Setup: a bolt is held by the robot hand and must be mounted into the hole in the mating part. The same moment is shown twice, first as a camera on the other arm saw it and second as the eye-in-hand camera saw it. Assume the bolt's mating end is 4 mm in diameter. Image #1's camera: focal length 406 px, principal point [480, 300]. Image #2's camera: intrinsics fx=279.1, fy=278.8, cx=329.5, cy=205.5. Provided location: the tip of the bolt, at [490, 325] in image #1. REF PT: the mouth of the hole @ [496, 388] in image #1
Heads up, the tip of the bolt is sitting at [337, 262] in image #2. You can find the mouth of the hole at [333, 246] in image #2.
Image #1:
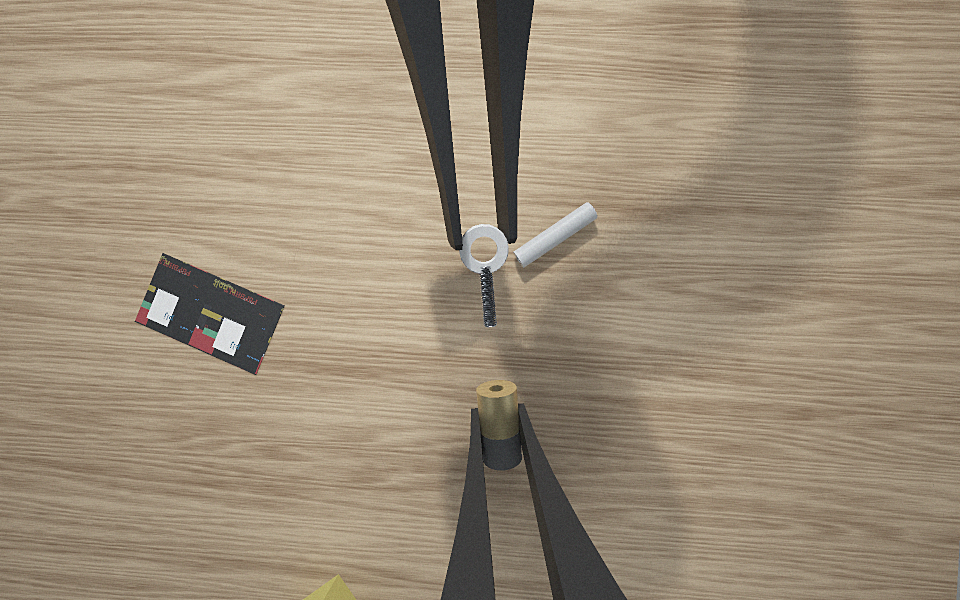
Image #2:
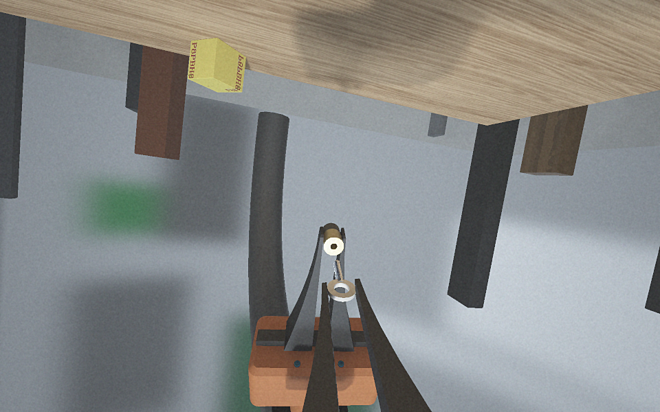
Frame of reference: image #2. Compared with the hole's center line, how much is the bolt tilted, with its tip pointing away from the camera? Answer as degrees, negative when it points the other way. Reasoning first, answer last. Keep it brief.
If it were straight, the bolt would be seen about 30° from end-on
It's seen about 35° from end-on
Its back end leans 35 - 30 = 5° away from the camera, so its tip points towards the camera
Final answer: -5

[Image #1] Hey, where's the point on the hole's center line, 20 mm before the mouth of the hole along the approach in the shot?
[490, 325]

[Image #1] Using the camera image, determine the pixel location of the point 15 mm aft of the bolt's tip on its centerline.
[486, 275]

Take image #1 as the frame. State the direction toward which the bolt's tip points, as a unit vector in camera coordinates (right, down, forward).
[0.09, 0.95, 0.29]

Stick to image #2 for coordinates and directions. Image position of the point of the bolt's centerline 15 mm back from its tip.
[339, 280]

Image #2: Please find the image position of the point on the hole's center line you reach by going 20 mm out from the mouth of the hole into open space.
[337, 262]

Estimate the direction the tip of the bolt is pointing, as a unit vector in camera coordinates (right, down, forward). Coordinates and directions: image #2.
[-0.07, -0.39, 0.92]

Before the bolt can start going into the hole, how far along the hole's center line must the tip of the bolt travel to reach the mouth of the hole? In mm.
20.0 mm

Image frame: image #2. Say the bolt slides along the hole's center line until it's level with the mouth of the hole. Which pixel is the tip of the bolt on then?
[333, 246]

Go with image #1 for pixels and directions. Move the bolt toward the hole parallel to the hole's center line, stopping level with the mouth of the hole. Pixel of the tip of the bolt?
[495, 388]
